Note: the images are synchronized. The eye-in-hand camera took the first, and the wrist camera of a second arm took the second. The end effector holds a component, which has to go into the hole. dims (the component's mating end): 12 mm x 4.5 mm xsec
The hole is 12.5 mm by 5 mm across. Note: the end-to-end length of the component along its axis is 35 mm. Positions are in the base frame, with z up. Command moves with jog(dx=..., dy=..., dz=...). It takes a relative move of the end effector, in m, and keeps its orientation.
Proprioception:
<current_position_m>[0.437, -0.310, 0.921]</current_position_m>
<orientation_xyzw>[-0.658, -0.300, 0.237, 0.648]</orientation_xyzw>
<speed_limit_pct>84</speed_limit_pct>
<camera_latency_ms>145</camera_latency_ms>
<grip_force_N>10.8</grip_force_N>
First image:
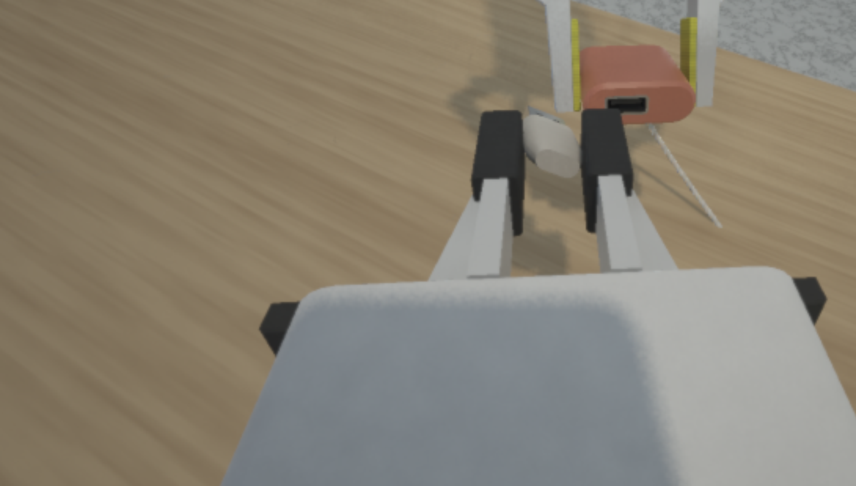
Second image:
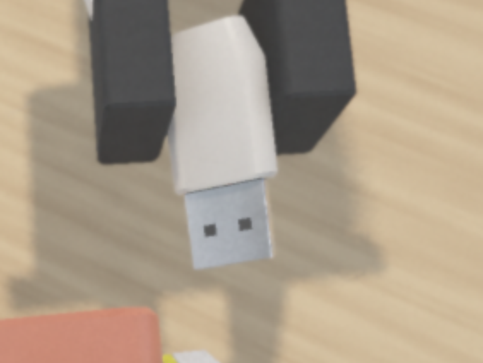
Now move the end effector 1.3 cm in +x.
jog(dx=0.013, dy=0.000, dz=0.000)
